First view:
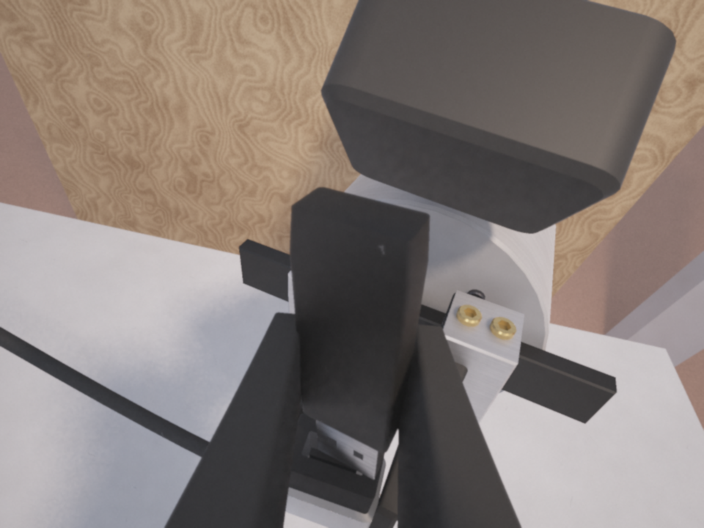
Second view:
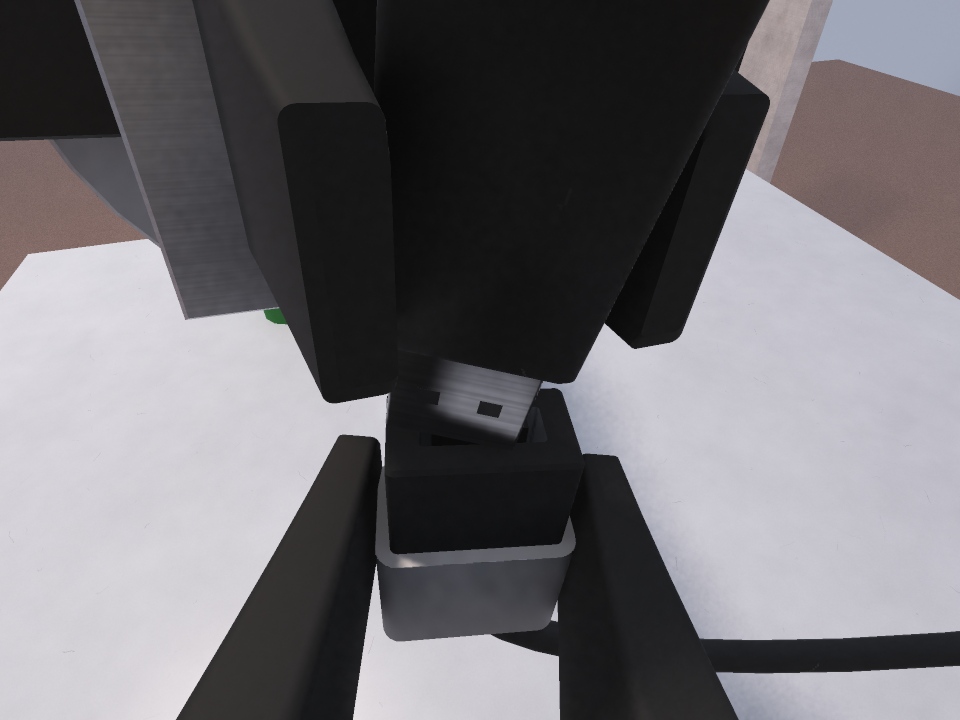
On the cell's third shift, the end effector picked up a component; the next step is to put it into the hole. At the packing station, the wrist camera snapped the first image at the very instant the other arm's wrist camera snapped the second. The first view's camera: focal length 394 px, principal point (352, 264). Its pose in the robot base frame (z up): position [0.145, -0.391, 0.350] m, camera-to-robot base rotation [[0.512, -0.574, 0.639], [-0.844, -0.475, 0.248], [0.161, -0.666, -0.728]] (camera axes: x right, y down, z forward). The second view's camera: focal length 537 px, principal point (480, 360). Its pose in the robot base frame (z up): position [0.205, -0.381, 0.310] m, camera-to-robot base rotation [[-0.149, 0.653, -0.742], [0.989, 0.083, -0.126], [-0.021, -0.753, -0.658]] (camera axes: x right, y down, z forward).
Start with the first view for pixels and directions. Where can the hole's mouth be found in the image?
(335, 452)
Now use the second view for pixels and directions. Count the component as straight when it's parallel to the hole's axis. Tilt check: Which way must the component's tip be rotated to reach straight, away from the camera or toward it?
The tip must be rotated 9° toward the camera.
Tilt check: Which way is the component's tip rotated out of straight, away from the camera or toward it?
The tip is rotated 9° away from the camera.
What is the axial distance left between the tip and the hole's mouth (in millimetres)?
1.2 mm
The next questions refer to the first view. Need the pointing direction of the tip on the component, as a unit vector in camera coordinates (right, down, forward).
[-0.02, 0.81, 0.58]
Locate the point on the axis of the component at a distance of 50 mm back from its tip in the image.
(359, 222)
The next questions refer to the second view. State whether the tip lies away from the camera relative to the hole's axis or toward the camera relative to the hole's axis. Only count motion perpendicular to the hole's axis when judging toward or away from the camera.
toward
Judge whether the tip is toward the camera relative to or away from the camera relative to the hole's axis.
toward
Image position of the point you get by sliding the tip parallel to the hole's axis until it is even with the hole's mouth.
(452, 428)
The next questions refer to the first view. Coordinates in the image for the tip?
(350, 454)
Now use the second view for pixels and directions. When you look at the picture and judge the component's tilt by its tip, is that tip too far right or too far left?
The tip is too far left.
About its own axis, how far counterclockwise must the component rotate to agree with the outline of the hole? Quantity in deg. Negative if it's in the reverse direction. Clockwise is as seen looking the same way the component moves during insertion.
12
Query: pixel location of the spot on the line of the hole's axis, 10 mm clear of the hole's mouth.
(489, 344)
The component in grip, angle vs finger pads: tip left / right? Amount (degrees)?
left, 3°
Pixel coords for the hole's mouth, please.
(481, 425)
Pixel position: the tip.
(452, 419)
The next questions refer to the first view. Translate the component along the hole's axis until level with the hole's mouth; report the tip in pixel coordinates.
(349, 456)
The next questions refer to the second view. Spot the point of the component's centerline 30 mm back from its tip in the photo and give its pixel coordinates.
(535, 100)
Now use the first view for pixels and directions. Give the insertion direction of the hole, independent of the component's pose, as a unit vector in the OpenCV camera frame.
[-0.07, 0.68, 0.73]
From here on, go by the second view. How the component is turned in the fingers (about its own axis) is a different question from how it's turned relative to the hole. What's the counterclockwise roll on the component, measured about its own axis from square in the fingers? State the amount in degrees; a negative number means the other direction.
-25
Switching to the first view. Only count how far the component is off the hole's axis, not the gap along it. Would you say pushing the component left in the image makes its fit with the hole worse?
No
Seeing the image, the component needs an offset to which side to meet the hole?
The left
